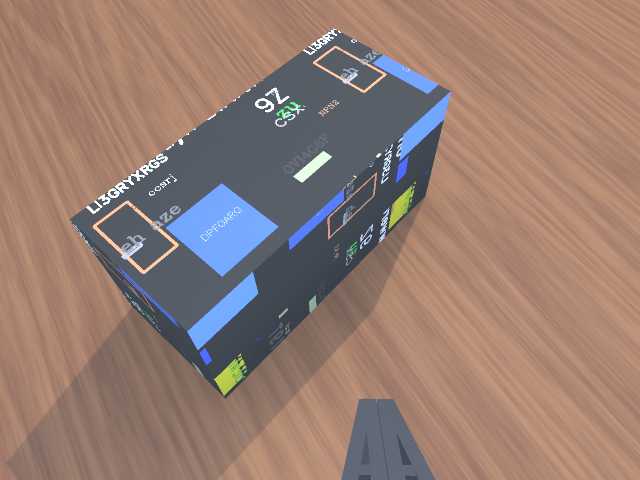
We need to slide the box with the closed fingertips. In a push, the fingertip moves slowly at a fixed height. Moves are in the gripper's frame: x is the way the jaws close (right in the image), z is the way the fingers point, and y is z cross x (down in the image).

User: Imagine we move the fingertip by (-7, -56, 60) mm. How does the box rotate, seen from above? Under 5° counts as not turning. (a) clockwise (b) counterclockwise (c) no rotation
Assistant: b
